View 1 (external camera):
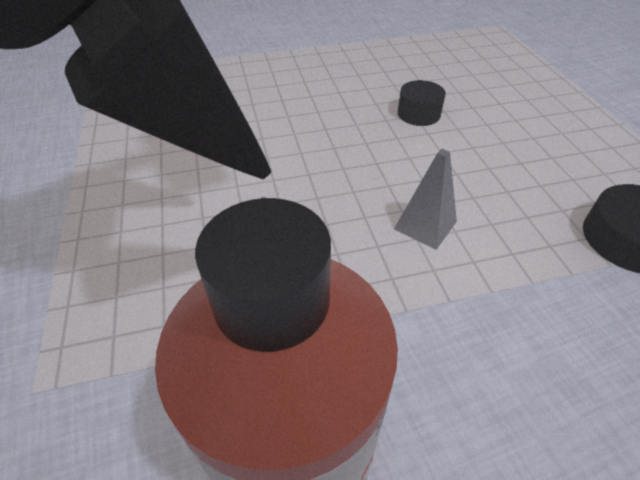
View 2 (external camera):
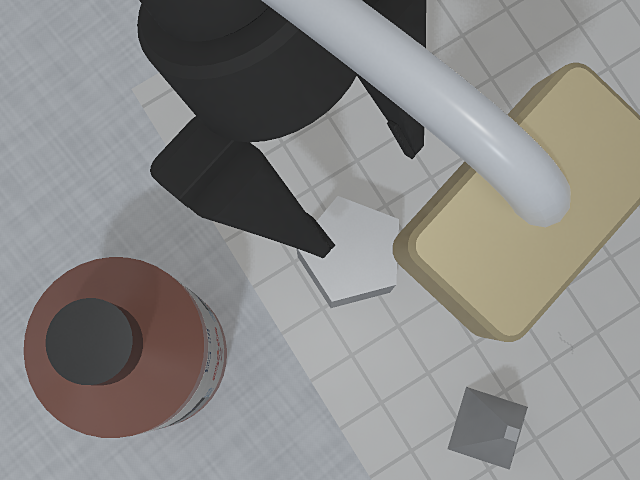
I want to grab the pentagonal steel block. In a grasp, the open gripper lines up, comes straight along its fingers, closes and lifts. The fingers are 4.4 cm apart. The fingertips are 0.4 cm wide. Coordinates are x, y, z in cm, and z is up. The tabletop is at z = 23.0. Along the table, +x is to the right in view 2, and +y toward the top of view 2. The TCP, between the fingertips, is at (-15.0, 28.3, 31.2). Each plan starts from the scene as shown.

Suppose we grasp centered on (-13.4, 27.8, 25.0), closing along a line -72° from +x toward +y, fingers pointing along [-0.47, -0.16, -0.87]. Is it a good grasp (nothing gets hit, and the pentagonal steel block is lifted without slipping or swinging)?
No.

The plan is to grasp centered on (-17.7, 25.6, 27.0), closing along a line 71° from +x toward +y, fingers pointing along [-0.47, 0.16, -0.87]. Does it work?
No.
